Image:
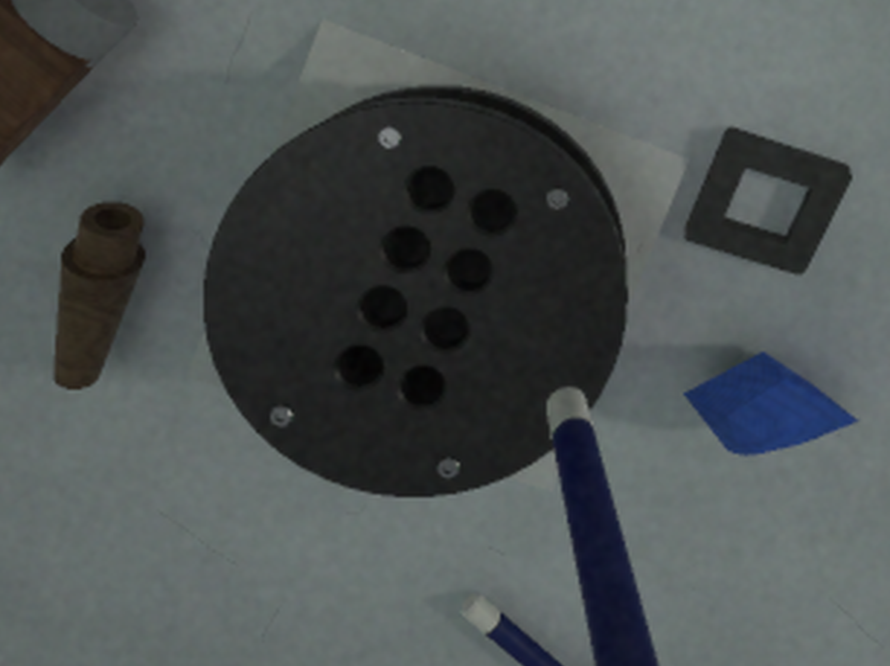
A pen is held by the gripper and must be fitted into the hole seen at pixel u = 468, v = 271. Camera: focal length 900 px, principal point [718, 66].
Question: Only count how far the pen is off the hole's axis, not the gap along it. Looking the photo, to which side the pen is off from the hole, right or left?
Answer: Right

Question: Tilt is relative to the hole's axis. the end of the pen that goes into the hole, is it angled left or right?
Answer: left

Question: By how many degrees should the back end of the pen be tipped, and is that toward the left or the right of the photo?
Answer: 10.0°, toward the left.

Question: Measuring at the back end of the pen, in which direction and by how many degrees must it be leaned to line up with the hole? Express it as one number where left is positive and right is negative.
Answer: +10.0°

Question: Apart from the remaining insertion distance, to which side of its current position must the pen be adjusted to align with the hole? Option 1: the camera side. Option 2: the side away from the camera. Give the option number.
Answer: 1

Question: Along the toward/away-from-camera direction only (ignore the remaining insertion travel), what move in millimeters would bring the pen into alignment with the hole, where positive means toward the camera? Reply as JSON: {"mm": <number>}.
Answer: {"mm": 12}
